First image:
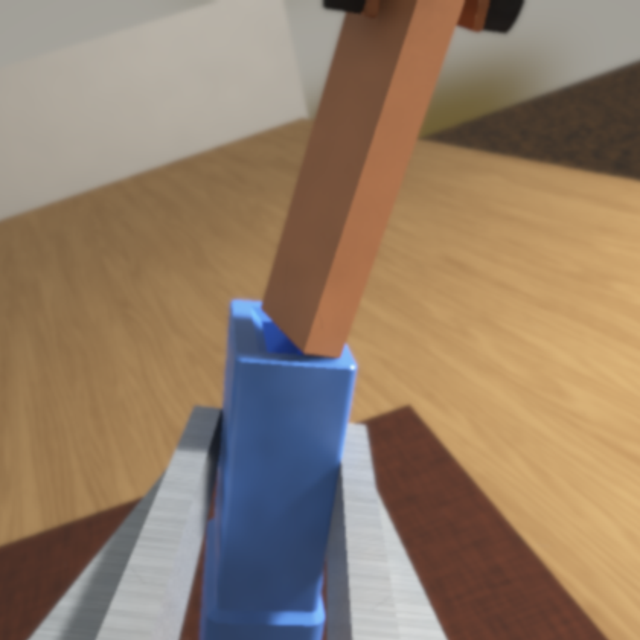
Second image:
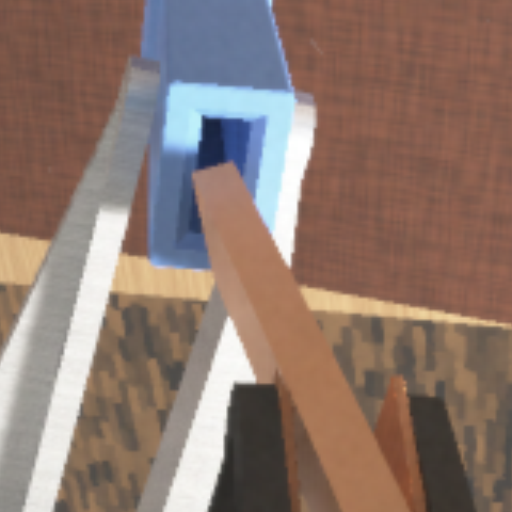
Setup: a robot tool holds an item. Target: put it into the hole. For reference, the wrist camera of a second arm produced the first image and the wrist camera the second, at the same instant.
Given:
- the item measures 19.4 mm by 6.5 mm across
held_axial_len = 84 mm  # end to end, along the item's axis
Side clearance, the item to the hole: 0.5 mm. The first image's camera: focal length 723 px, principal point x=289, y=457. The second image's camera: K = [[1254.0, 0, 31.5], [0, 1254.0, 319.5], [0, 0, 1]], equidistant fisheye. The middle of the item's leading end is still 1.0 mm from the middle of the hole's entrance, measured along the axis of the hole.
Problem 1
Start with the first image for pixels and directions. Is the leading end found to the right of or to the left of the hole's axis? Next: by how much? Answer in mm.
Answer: 2 mm right
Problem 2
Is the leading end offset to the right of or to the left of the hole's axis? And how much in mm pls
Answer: 2 mm right
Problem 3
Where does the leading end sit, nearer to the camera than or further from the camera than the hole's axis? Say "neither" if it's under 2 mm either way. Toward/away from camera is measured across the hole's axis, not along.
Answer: nearer
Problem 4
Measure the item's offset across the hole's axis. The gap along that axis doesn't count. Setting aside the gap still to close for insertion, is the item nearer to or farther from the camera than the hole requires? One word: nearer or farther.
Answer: nearer
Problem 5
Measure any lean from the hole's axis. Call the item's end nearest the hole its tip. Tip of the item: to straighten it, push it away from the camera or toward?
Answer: Away
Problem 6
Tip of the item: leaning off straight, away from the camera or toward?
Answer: Toward
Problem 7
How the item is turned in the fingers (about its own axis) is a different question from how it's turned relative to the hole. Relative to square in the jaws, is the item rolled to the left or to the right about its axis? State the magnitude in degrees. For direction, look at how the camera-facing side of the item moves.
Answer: 17.0° right
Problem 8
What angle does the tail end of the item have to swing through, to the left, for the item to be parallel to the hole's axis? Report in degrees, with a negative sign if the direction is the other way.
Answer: +10.5
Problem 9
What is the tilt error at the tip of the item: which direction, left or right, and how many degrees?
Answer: Left, 10.5°
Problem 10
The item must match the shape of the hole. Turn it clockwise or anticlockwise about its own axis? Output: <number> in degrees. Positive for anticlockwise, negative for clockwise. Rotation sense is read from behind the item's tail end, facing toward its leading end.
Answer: -17.0
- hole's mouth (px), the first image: x=287, y=329
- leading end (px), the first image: x=297, y=334
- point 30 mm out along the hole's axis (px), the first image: x=308, y=139
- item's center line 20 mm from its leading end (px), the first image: x=336, y=212
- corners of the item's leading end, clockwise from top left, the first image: x=263, y=312, x=291, y=317, x=335, y=359, x=304, y=354
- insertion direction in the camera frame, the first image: [-0.11, 0.88, 0.46]
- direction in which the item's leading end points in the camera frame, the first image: [-0.29, 0.86, 0.42]
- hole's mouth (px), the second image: x=219, y=183
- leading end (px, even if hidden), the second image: x=222, y=219
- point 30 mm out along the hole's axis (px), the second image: x=231, y=292
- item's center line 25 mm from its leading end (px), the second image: x=264, y=310
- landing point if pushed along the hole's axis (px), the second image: x=221, y=215
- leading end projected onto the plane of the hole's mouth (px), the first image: x=296, y=340
